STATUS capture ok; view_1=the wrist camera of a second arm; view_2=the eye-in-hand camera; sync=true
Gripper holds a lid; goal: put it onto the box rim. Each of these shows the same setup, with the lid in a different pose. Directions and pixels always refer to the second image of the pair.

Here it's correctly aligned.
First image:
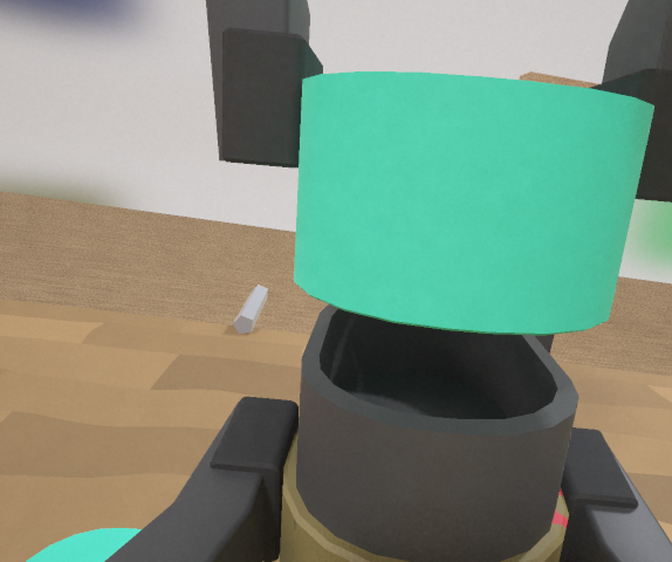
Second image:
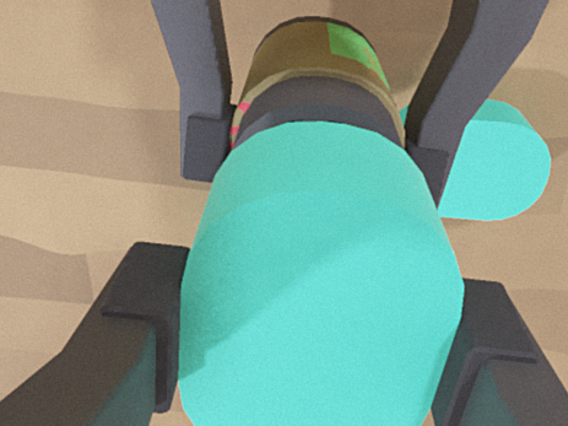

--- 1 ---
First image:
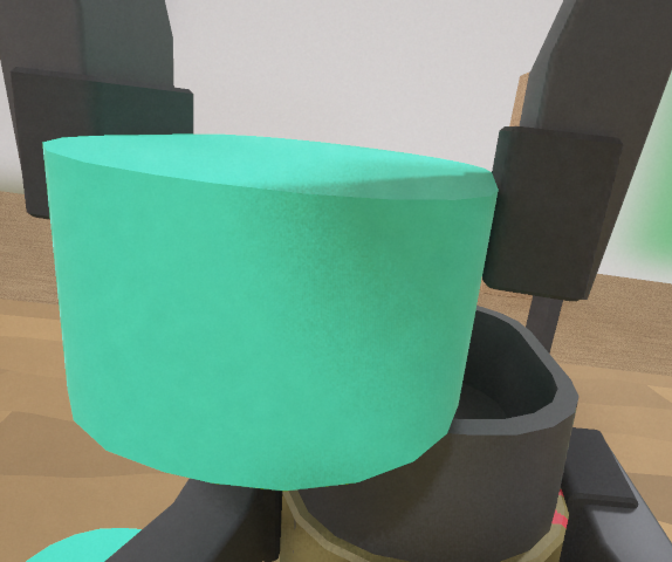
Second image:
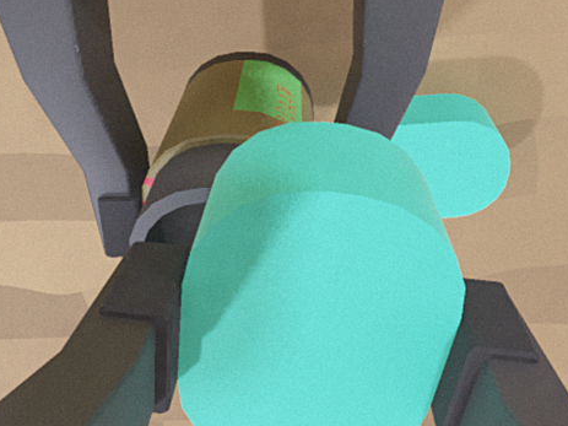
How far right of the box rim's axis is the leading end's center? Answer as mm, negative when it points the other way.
16.4

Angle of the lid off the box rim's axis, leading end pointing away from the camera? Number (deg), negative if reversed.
4

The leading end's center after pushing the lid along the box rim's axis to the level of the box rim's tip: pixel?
(311, 243)

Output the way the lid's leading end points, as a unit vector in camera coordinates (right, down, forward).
[0.04, -0.43, 0.90]

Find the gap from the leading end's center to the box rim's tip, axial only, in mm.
4.0 mm
